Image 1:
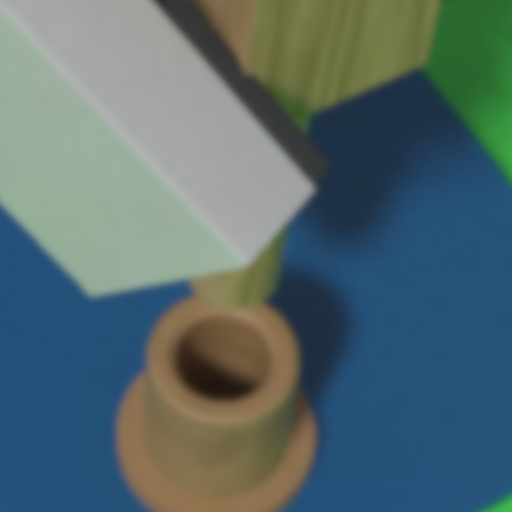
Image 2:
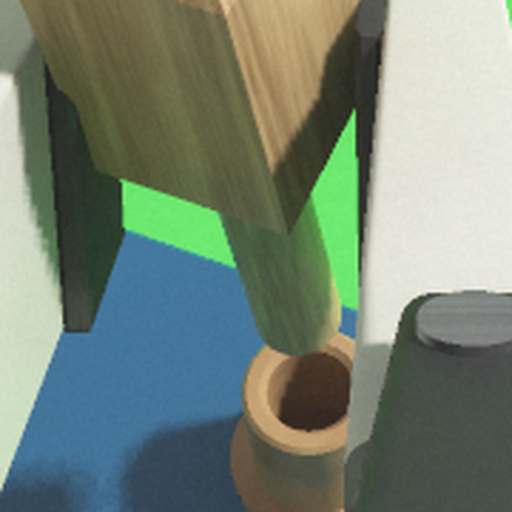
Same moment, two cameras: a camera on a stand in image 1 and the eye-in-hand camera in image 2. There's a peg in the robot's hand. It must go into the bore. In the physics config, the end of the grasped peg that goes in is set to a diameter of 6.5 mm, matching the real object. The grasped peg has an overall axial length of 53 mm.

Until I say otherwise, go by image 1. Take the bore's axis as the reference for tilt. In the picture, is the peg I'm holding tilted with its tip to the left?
Yes

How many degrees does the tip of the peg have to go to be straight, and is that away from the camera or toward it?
4°, away from the camera

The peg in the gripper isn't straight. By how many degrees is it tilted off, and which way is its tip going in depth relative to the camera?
4°, tip toward the camera
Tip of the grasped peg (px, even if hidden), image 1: [231, 275]
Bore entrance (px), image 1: [223, 354]
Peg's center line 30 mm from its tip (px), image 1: [273, 17]
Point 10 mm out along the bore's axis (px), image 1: [229, 288]
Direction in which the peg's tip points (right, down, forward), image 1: [-0.05, 0.61, 0.79]
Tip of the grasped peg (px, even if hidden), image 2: [300, 320]
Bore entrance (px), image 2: [310, 387]
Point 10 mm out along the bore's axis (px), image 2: [302, 331]
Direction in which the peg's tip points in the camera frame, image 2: [0.07, 0.57, 0.82]
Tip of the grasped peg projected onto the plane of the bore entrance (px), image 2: [309, 387]
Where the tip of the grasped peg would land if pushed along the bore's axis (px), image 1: [224, 353]
